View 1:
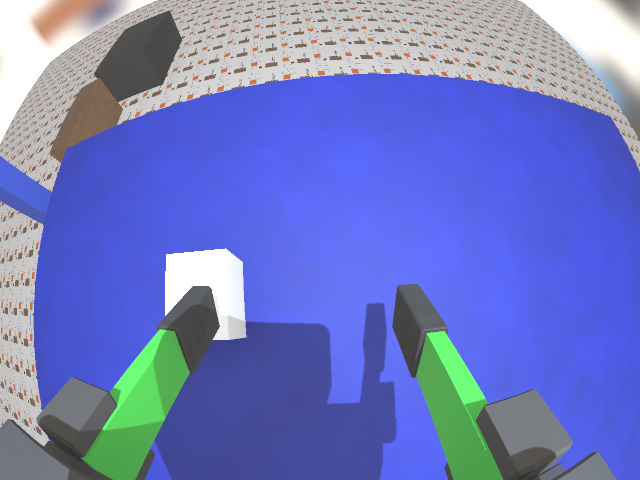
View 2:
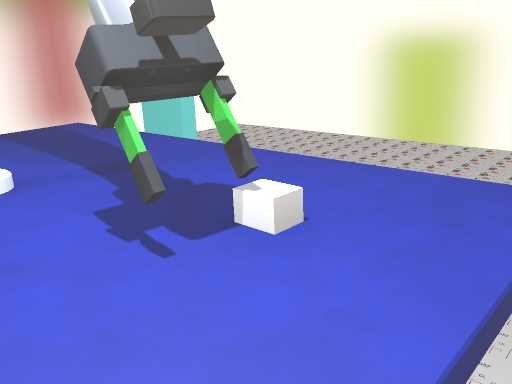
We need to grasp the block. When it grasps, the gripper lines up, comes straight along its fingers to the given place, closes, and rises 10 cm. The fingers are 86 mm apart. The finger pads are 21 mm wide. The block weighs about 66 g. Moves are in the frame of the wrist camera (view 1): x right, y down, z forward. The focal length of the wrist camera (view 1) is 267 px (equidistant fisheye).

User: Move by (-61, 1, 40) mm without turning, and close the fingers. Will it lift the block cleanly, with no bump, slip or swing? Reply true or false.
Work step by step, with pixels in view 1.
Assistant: Open fingertips: (159, 288) and (276, 293)
Their height above the table: 14 mm
Way in: clear.
The fingers overlap it by 32 mm from their tips.
Width at the pads: 42 mm
Once gripped, the pads press on it head-on.
Weight: about 66 g
Center of mass: (206, 298)
The pads can hold that.
Answer: true

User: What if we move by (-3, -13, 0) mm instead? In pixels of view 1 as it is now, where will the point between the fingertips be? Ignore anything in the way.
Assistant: (295, 282)

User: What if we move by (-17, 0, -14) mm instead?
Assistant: (261, 317)

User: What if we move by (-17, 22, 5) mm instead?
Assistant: (270, 347)

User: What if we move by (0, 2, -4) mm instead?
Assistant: (302, 317)
